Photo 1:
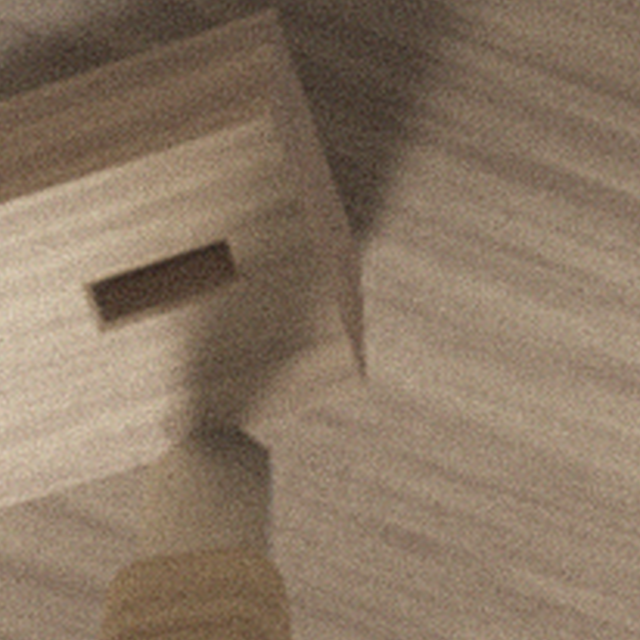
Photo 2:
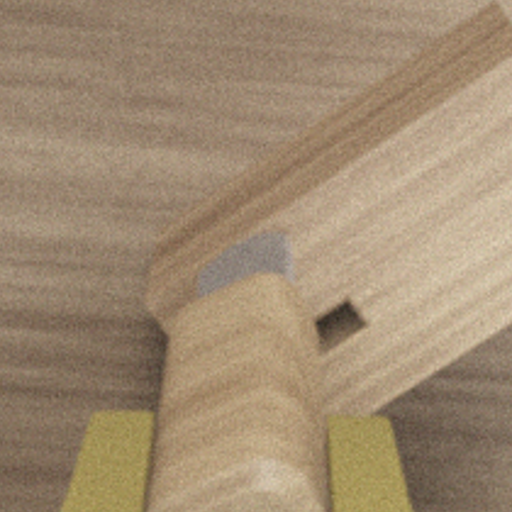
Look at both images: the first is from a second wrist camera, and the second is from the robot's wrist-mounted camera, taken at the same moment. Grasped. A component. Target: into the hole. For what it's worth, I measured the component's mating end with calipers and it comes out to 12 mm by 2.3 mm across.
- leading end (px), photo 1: (213, 433)
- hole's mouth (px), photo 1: (164, 283)
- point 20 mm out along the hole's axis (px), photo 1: (153, 364)
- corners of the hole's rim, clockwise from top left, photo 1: (86, 285), (226, 239), (241, 282), (103, 327)
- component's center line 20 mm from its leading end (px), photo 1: (206, 523)
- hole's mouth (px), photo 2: (313, 343)
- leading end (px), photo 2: (247, 243)
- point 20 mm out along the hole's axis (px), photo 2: (316, 396)
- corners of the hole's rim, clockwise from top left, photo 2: (259, 359), (348, 301), (367, 328), (279, 386)
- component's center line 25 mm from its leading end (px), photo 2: (245, 301)
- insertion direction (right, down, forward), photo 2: [0.00, -0.30, 0.95]
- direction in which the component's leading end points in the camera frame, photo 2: [0.00, -0.30, 0.95]
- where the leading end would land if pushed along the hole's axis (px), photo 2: (247, 243)
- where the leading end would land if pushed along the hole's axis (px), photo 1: (213, 433)

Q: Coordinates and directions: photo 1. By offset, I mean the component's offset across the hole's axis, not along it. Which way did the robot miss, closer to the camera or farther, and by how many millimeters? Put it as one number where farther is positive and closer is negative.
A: +15 mm

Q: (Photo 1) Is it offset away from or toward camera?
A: Away

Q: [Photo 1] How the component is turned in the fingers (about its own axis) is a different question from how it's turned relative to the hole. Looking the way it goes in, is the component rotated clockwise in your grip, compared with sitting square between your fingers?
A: No

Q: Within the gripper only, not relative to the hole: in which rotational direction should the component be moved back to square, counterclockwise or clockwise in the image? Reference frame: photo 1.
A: Clockwise

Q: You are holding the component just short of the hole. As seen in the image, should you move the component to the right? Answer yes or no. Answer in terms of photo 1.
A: No

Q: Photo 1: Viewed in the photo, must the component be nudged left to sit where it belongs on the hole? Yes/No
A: Yes

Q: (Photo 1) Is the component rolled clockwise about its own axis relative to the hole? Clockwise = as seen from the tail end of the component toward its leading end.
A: yes

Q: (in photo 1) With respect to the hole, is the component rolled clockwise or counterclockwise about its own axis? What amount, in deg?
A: 9° clockwise
